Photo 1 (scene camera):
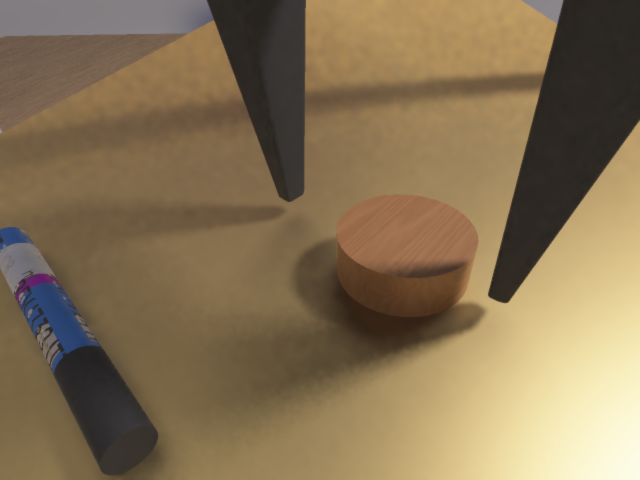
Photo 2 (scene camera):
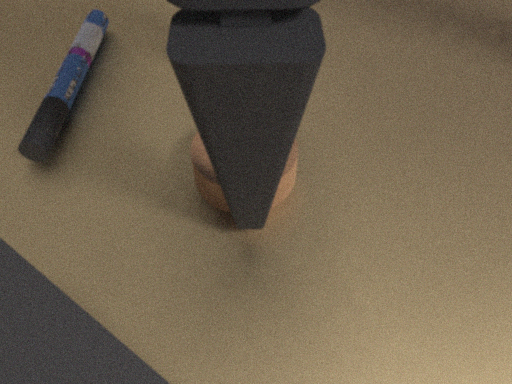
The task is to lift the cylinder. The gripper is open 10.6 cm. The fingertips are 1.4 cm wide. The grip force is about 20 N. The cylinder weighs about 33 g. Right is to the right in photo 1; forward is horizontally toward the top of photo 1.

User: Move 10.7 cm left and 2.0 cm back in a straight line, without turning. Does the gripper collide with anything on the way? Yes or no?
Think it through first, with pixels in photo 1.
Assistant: Path of the gripper's tip: [379, 236] to [132, 272]
Height above the table: 1.0 cm to 1.0 cm
After 1.8 cm, a finger hits the cylinder at [462, 265].
Answer: Yes
